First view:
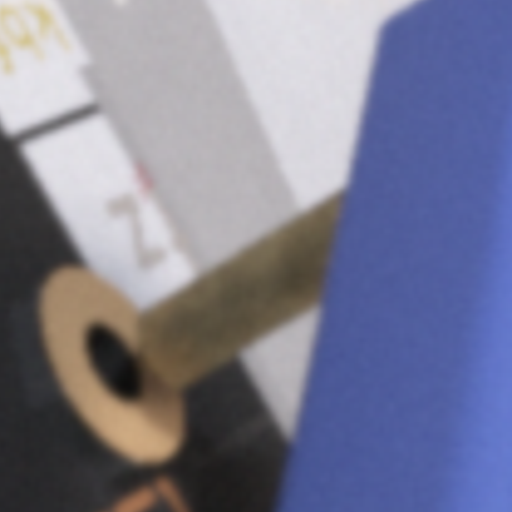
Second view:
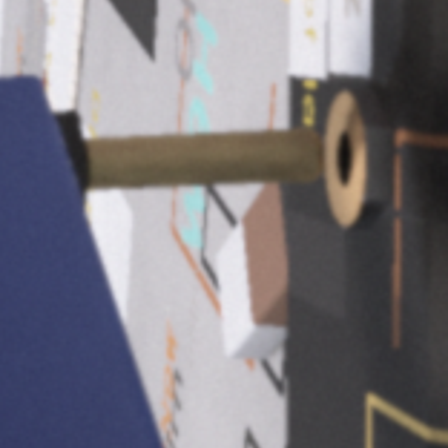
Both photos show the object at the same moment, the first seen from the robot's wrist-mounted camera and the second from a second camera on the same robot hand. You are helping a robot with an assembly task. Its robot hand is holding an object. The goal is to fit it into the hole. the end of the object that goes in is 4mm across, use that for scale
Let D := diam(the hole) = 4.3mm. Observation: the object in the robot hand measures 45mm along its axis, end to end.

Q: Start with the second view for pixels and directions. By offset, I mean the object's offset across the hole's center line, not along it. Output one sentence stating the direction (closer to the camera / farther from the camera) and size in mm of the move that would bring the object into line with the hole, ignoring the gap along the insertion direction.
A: Move it 0.6 mm farther from the camera.
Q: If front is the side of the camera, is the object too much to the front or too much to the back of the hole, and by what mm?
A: Too much to the front, 0.6 mm.
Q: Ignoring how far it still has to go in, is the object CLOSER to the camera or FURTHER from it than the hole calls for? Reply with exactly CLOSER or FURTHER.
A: CLOSER
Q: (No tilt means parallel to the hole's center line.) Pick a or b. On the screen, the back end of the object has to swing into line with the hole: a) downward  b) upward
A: b
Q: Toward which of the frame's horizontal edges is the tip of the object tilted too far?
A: Toward the top edge
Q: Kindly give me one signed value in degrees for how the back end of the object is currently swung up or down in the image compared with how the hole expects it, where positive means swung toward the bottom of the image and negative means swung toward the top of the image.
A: +4°
